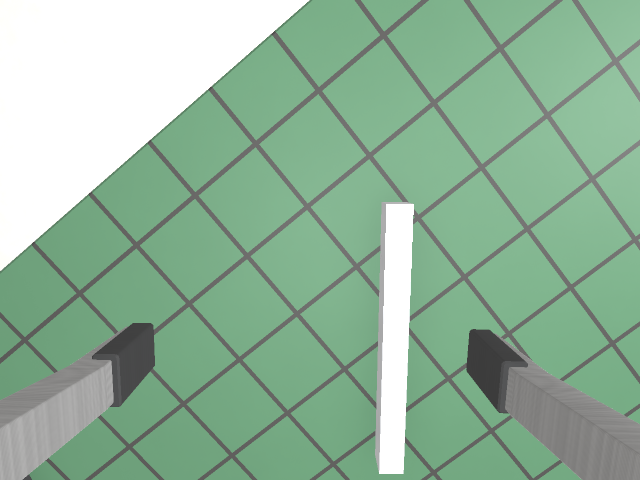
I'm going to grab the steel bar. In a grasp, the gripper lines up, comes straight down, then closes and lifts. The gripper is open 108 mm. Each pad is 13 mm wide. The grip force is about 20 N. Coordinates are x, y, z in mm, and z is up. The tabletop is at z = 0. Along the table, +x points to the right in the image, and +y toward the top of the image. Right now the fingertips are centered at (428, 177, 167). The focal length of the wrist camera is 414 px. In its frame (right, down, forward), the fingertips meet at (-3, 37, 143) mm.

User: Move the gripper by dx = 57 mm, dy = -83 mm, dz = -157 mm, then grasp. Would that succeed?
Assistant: Yes.

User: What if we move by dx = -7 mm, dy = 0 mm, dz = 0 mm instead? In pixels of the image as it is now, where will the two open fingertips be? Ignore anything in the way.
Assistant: (135, 345) and (448, 350)

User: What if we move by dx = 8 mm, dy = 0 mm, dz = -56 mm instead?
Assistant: (215, 297) and (441, 302)

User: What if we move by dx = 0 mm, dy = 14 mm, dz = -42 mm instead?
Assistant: (189, 277) and (434, 282)

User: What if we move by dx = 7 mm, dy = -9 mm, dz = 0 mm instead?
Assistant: (177, 368) and (486, 373)
